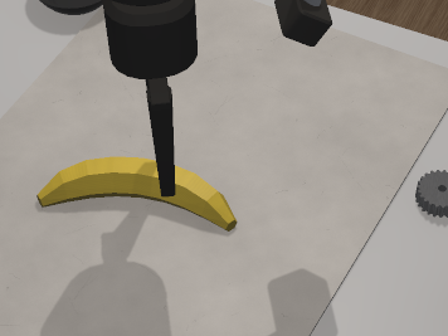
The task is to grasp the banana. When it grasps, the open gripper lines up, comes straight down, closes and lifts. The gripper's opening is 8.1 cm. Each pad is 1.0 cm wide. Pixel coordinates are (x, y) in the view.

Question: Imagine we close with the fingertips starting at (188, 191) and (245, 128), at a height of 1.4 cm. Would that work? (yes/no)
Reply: no
